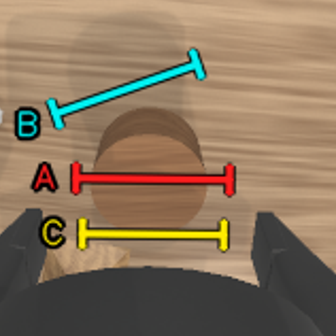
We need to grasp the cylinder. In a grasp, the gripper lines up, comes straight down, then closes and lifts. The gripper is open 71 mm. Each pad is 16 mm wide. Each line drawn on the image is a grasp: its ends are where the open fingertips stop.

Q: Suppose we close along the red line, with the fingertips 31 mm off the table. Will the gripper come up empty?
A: No.
